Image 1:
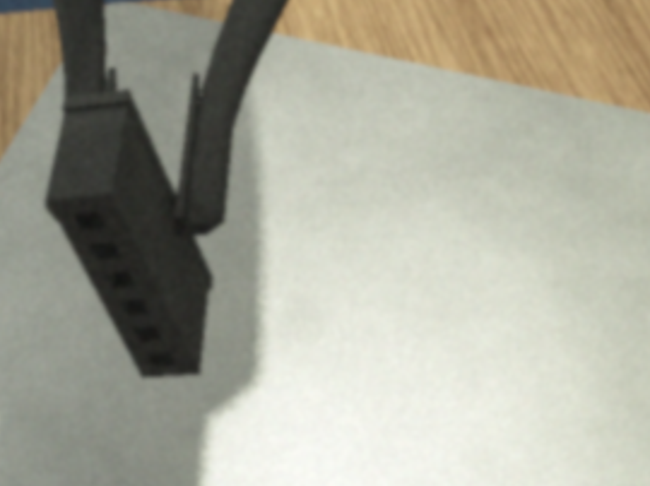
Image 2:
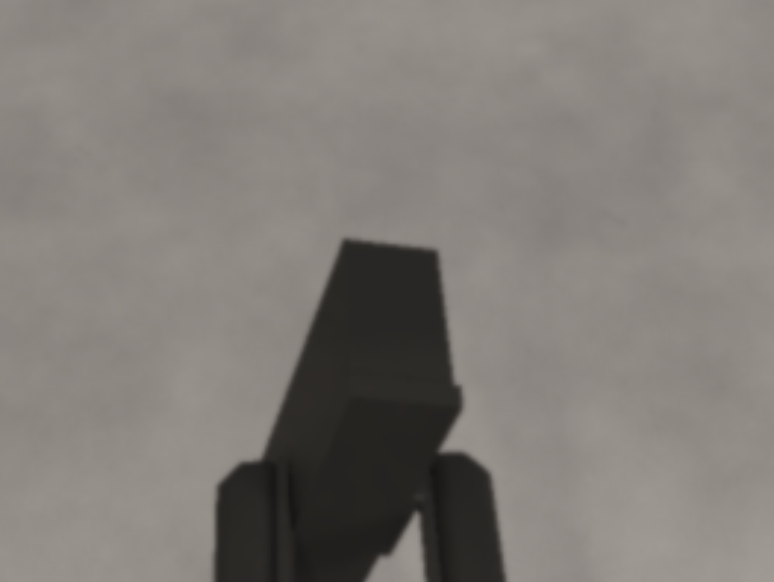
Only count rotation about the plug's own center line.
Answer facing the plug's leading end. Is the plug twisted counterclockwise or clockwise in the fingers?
counterclockwise
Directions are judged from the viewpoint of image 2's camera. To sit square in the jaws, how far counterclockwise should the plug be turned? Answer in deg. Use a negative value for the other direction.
15
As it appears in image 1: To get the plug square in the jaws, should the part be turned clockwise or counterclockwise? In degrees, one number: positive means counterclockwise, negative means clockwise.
-15
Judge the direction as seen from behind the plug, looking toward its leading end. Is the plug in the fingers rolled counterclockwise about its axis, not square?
no
